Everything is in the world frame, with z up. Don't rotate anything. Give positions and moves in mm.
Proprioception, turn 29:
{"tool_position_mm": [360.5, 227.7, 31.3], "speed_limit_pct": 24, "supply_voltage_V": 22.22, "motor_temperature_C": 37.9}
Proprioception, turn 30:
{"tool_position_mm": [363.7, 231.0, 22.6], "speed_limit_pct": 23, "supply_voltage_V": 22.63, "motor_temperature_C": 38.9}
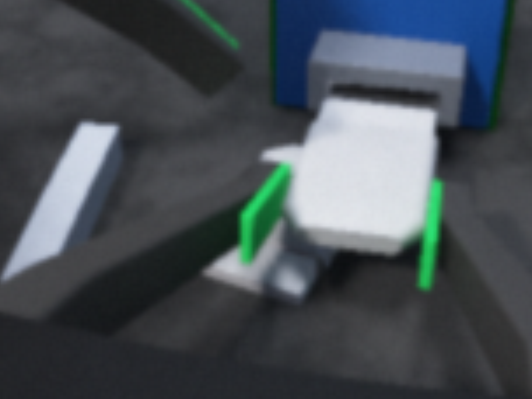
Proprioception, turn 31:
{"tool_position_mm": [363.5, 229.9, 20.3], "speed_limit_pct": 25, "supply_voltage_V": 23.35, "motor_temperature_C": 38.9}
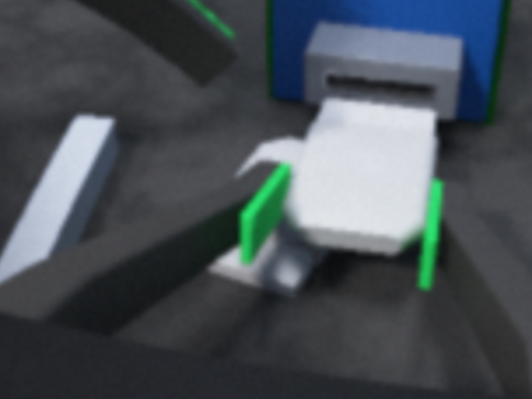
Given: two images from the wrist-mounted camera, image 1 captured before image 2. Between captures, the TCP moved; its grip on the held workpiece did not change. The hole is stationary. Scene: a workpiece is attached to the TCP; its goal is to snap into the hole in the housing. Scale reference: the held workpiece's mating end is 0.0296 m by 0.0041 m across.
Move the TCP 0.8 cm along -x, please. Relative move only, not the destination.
[-8.0, 0.0, 0.0]
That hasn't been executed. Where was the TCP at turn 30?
[363.7, 231.0, 22.6]
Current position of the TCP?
[363.5, 229.9, 20.3]
